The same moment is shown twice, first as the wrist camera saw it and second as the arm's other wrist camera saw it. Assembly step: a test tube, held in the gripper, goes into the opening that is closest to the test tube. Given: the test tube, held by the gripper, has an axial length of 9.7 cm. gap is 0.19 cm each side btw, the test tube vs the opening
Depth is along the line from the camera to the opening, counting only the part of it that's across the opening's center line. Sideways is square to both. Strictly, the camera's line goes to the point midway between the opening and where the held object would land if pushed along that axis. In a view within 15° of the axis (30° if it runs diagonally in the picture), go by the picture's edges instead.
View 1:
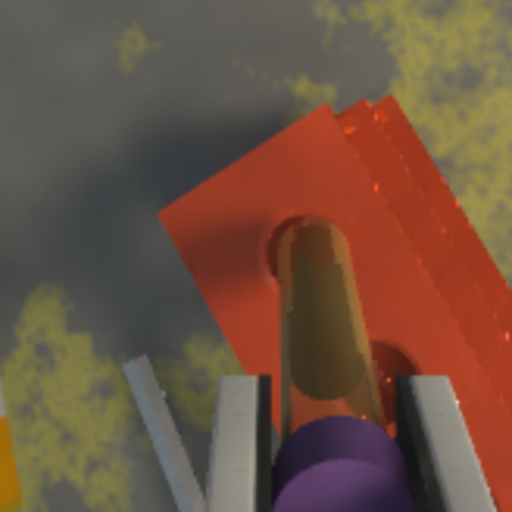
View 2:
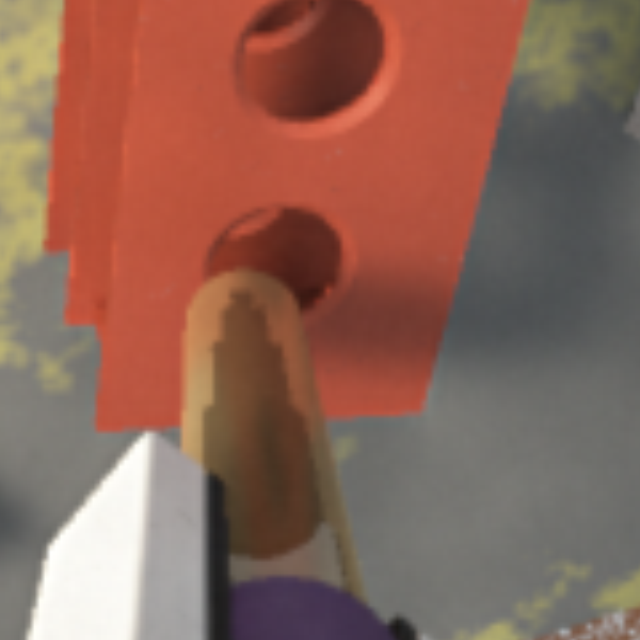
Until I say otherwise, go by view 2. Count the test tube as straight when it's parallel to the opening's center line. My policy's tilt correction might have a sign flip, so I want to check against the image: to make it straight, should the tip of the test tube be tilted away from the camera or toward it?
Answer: The tip should be tilted toward the camera.
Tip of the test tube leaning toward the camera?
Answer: No
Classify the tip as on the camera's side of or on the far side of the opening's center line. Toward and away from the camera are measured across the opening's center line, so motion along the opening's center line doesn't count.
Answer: Camera's side
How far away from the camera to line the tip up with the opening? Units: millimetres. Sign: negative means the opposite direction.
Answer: 4
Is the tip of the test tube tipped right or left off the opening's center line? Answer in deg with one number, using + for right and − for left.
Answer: 4
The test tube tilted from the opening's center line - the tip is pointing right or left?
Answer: Right
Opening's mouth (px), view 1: (303, 257)
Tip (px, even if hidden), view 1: (313, 250)
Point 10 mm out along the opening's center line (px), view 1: (284, 266)
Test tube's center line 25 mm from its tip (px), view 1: (318, 296)
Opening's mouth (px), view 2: (279, 271)
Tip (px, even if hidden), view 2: (243, 323)
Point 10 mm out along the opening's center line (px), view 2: (302, 318)
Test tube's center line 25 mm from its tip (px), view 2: (250, 390)
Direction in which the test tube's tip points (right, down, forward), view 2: [-0.01, -0.37, 0.93]
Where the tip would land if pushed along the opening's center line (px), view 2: (220, 271)
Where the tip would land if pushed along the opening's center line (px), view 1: (333, 241)
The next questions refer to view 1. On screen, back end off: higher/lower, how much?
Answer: Lower, 18°
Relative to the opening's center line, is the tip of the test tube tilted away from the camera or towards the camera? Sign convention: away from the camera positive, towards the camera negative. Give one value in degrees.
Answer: 18
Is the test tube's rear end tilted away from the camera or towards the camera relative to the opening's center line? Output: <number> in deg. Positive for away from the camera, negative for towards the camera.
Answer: -18
